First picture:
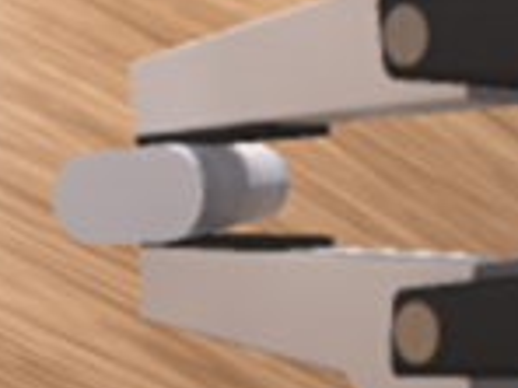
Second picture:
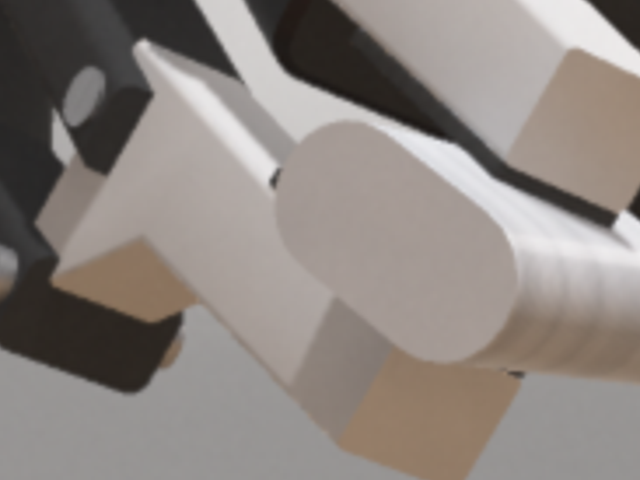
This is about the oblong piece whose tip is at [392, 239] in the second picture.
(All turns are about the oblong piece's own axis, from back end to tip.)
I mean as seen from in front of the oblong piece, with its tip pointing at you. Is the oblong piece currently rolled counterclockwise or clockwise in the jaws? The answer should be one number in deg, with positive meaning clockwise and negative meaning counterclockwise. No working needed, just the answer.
2
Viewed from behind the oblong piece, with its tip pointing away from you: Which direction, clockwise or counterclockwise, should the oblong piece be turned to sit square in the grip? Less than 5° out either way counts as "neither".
neither
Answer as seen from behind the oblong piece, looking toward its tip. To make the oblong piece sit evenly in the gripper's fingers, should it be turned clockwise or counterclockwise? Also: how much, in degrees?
clockwise, 2°
